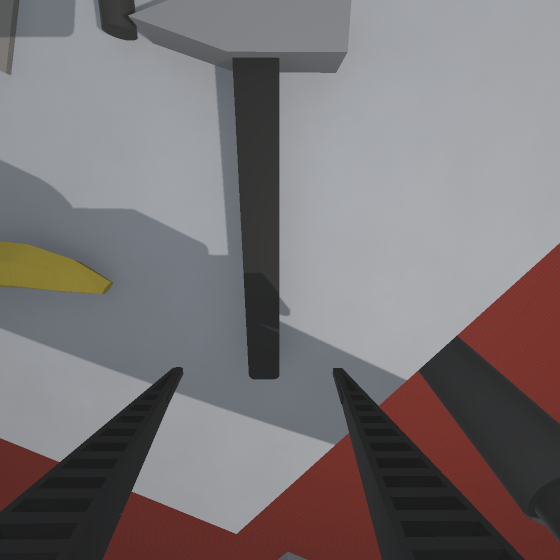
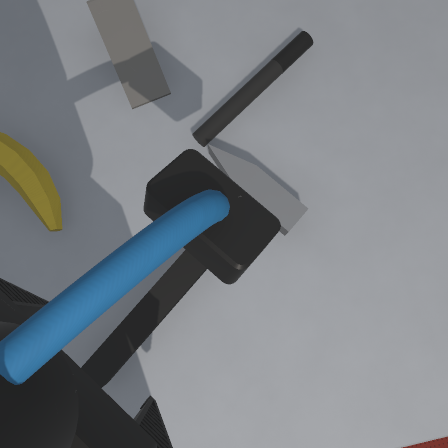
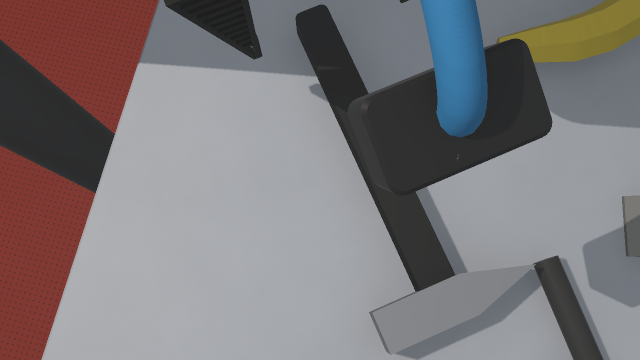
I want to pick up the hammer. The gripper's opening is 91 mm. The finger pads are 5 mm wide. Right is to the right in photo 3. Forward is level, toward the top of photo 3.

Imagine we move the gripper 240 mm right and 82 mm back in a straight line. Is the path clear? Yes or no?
Yes
